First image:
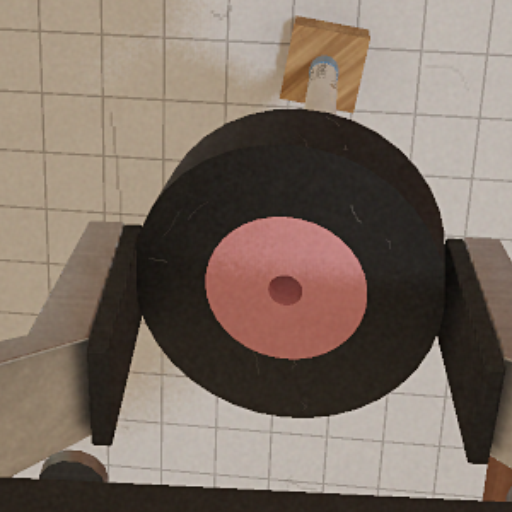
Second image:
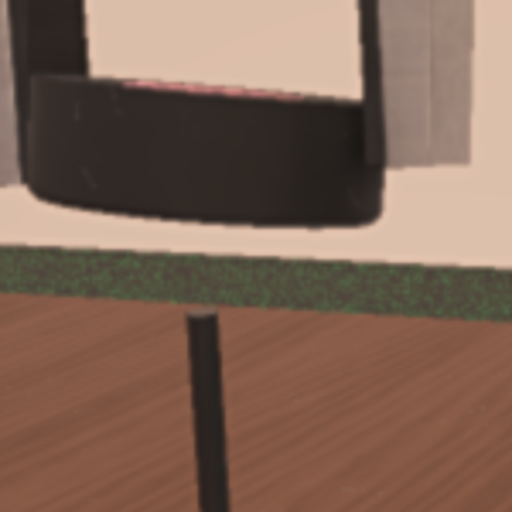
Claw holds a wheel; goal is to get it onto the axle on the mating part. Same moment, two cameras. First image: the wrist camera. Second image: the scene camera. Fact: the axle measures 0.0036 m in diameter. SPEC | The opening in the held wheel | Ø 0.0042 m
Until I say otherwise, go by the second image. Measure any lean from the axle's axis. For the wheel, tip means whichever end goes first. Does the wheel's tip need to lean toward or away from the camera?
It needs to lean away from the camera.
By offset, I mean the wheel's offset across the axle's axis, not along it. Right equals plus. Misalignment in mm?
1 mm
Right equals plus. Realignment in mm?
-1 mm
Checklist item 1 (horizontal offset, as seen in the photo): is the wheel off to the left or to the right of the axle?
Right
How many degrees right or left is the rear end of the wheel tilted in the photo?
7° right.
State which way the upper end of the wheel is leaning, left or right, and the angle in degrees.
Right, 7 degrees
